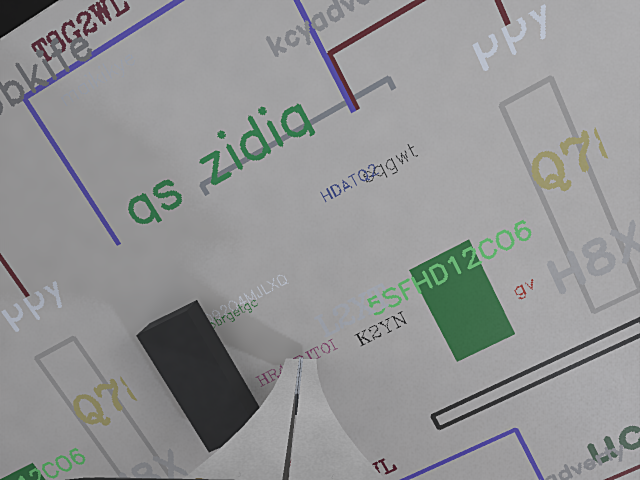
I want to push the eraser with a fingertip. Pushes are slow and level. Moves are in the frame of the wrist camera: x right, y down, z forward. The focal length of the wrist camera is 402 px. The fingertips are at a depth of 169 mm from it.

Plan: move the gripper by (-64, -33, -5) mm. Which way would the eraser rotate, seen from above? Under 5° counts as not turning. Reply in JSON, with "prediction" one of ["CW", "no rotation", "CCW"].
{"prediction": "CCW"}

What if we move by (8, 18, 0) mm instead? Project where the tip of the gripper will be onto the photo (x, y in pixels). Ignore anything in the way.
(320, 409)
